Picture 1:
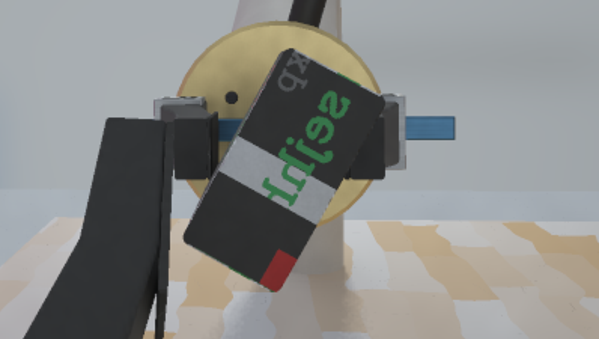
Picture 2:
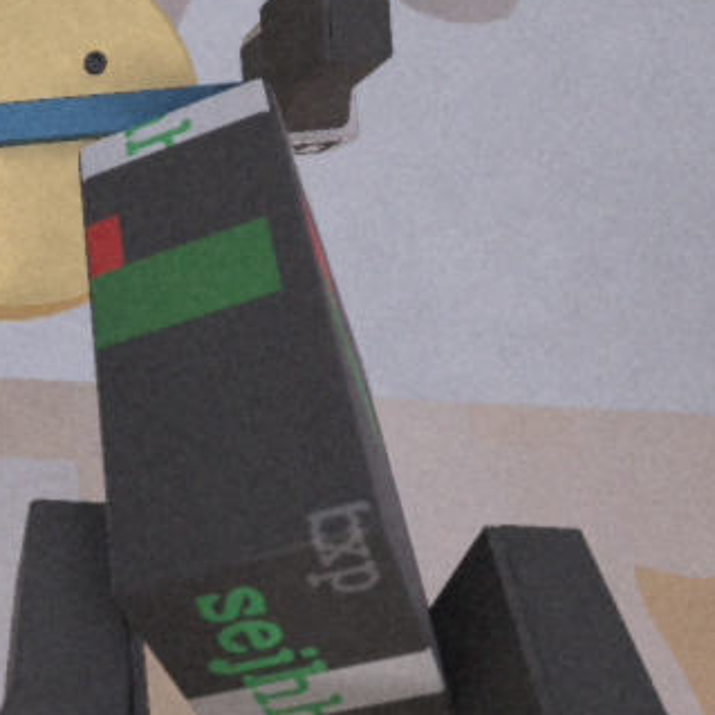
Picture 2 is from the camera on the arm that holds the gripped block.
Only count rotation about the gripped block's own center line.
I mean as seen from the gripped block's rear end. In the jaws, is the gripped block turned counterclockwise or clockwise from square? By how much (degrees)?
counterclockwise, 30°
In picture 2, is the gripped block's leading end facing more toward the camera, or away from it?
away
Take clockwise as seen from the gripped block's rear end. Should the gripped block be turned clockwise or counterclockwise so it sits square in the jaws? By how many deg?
clockwise, 30°
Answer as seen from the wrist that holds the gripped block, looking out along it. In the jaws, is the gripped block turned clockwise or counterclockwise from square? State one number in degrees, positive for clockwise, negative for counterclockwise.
-30
